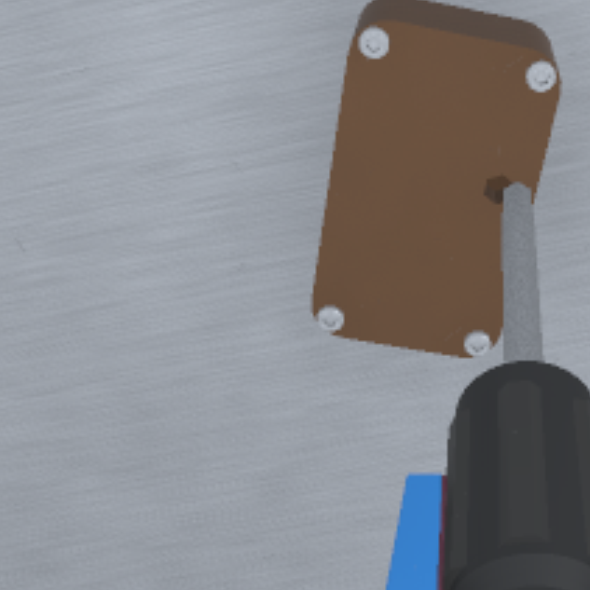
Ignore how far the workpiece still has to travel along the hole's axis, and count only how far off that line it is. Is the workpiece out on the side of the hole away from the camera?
No
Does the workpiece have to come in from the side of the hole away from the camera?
No
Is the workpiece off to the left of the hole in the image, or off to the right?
It's off to the right.
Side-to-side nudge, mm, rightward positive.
-4.0 mm
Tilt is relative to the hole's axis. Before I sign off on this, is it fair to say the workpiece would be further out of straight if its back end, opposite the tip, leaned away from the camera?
Yes
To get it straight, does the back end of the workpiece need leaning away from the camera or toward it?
Toward the camera
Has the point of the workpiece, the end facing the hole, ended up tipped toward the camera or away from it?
Toward the camera
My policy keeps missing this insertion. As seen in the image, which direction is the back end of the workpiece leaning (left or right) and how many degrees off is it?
Left, 2 degrees
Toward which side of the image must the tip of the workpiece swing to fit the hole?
Left
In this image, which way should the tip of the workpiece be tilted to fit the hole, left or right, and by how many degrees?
Left, 2 degrees
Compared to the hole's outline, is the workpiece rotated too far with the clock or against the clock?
against
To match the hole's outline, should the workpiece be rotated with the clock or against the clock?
with
